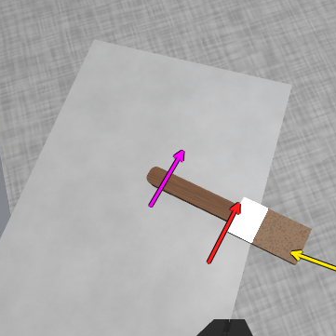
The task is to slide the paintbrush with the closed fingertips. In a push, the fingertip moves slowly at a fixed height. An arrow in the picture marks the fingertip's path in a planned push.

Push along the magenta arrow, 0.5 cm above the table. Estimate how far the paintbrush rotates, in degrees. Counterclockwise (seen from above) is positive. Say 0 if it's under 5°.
-27
